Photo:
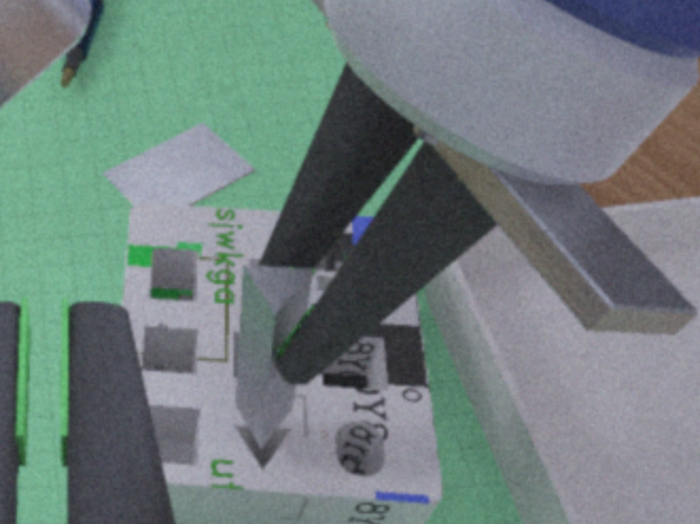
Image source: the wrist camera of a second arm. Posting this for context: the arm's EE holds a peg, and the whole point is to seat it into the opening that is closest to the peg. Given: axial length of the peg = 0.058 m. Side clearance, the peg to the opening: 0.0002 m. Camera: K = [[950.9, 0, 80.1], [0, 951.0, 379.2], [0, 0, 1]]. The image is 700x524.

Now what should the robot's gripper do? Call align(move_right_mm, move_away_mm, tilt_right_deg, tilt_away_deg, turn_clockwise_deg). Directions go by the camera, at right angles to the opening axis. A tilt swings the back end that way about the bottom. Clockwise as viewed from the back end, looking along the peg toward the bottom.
align(1.4, -1.7, 5, 0, -4)
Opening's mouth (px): (262, 441)
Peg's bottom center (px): (262, 420)
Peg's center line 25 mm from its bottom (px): (268, 367)
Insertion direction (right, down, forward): [0.01, 0.55, 0.83]
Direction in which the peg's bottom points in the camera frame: [0.10, 0.57, 0.81]
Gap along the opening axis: 7.9 mm
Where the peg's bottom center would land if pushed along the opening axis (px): (258, 434)
